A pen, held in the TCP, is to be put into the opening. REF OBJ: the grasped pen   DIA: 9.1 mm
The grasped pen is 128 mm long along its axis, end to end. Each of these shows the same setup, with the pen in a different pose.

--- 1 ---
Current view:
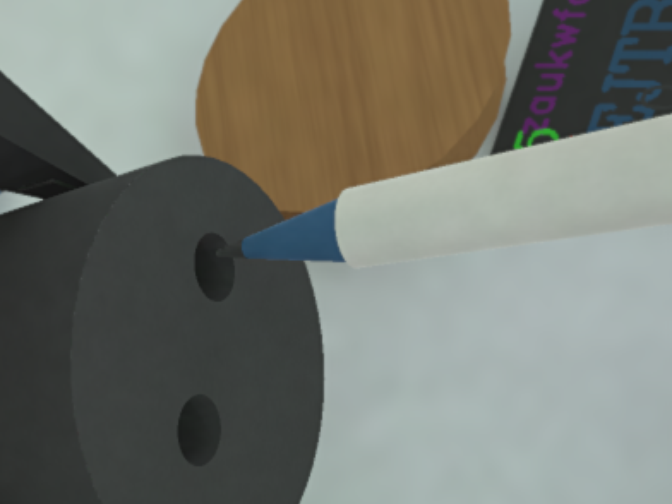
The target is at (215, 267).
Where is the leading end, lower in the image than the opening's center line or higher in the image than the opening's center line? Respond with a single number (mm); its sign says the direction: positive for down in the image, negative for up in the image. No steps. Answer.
-1.8
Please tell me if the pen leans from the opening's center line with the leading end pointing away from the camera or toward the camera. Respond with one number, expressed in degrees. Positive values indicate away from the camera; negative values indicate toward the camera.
0

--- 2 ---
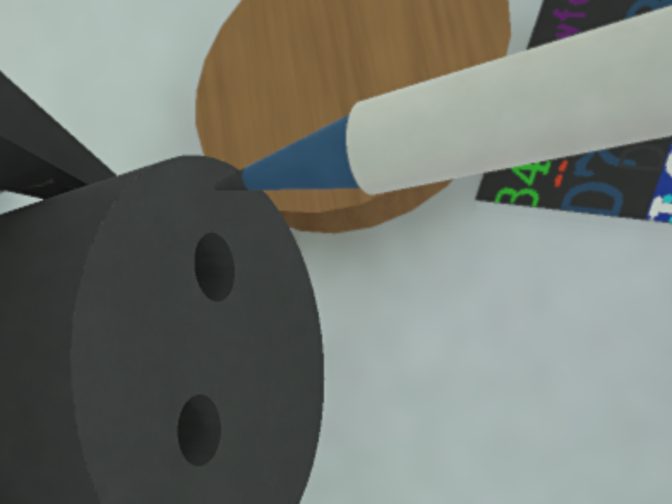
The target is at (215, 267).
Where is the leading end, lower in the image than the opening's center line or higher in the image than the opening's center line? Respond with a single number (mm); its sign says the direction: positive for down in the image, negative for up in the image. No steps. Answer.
-10.0
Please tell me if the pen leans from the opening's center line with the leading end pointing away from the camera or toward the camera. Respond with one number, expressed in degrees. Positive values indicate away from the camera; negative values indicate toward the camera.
2

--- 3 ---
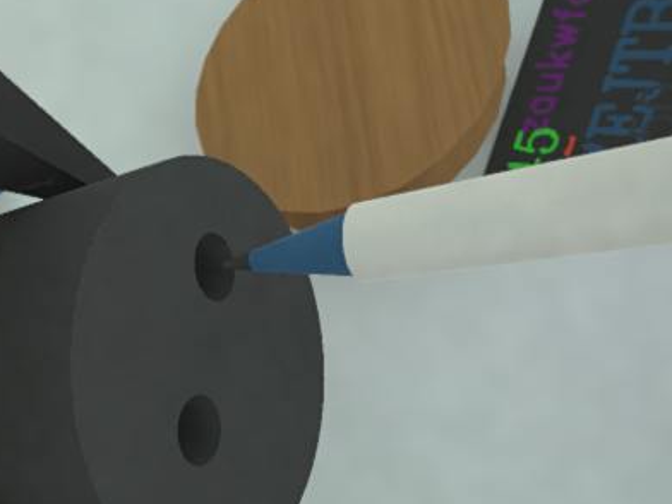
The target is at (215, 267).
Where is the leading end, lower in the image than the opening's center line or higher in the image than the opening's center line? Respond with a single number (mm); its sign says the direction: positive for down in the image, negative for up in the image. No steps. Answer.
0.0
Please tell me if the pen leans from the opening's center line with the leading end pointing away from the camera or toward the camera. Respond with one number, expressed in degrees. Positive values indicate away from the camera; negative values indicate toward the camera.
0
